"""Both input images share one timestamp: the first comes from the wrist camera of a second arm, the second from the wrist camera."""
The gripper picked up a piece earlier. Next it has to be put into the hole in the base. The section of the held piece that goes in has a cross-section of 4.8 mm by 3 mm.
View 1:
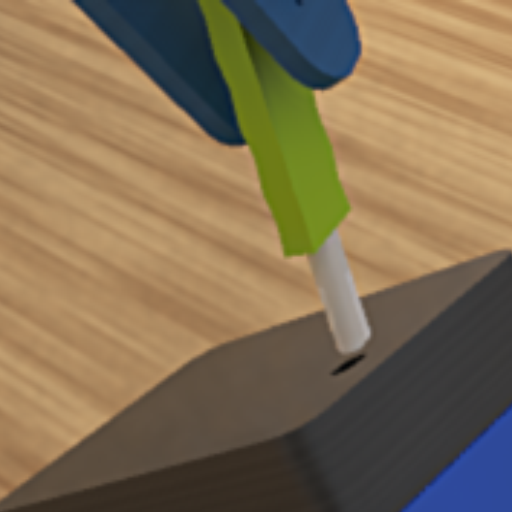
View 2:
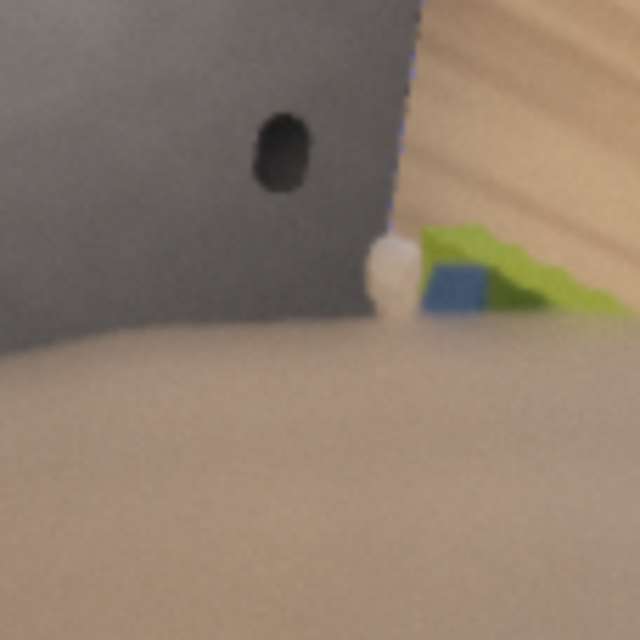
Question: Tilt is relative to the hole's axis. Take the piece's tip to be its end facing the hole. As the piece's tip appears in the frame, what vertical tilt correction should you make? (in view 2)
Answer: Tip tilted down
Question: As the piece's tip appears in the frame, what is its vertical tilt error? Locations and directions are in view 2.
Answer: Tip tilted up
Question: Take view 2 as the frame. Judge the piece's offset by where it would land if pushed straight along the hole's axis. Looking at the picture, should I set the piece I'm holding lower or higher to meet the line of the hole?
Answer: higher
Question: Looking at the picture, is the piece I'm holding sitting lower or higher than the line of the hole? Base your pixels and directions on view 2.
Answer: lower
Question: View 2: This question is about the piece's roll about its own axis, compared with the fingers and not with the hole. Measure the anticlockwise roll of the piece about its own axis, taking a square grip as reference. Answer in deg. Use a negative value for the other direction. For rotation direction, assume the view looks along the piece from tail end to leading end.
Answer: -1
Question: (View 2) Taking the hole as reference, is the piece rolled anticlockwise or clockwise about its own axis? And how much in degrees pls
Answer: anticlockwise, 8 degrees
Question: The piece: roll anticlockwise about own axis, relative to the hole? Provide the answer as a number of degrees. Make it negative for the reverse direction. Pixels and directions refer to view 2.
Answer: 8
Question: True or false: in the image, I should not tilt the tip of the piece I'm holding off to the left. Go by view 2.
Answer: True
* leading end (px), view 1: [354, 342]
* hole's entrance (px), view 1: [348, 364]
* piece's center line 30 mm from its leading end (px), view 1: [267, 77]
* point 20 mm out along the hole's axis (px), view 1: [272, 205]
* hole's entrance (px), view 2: [282, 153]
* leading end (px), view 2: [390, 271]
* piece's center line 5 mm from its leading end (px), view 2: [411, 285]
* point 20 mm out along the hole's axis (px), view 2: [280, 150]
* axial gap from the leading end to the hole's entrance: 4 mm
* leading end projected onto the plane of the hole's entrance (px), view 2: [387, 268]
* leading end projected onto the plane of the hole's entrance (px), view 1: [369, 374]
